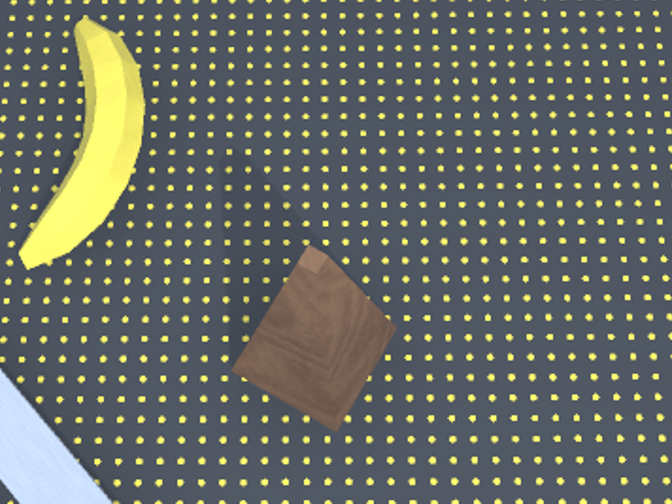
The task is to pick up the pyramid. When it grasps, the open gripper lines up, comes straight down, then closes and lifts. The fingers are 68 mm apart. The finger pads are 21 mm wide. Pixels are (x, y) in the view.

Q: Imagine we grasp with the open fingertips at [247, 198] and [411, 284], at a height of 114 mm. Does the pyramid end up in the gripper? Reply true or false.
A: true
